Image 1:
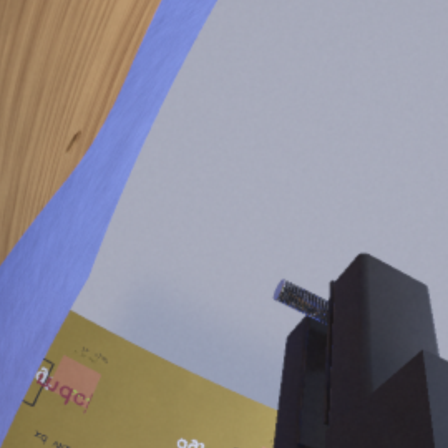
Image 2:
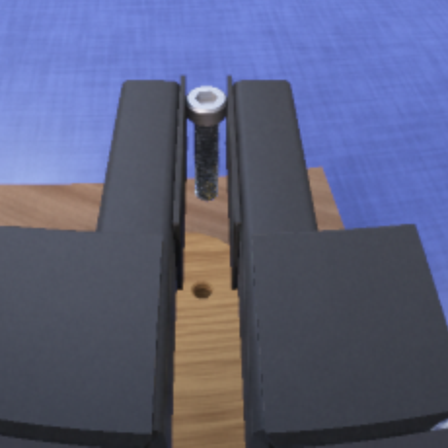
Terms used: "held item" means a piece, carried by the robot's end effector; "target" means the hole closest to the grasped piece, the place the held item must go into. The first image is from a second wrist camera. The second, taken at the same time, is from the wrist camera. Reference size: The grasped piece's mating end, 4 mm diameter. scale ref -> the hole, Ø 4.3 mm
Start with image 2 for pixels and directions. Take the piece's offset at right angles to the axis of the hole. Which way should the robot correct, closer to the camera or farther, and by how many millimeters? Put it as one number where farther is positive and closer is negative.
+6.5 mm
